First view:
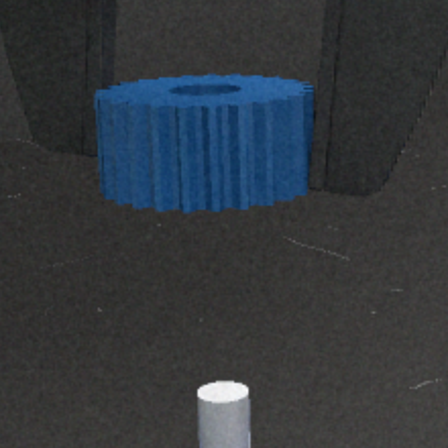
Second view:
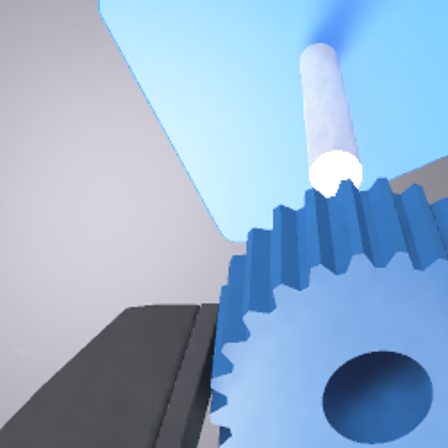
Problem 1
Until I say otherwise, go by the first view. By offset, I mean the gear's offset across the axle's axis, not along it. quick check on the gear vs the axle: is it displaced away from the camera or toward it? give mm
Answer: toward the camera, 1 mm
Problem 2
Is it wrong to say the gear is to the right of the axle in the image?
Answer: Yes
